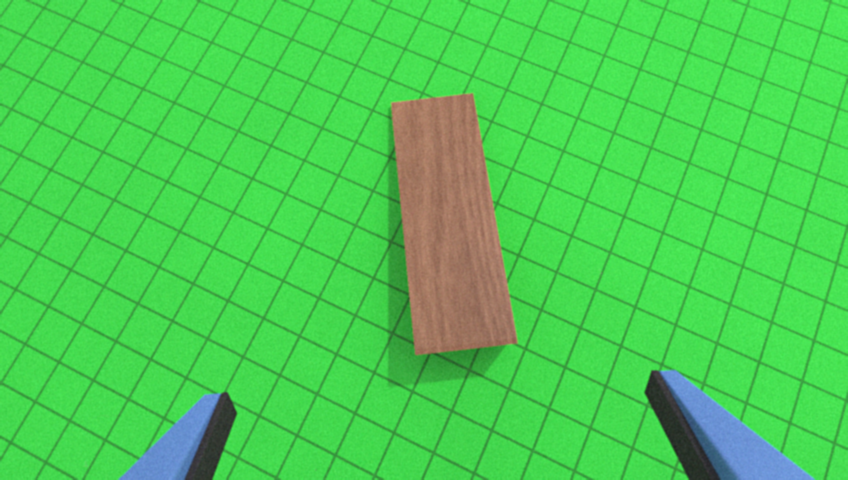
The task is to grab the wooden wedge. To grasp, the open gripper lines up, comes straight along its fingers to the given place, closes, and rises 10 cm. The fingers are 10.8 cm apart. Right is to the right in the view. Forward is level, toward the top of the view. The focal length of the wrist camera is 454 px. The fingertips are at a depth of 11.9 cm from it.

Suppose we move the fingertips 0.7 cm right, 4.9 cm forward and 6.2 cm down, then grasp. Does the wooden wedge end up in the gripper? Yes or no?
Yes
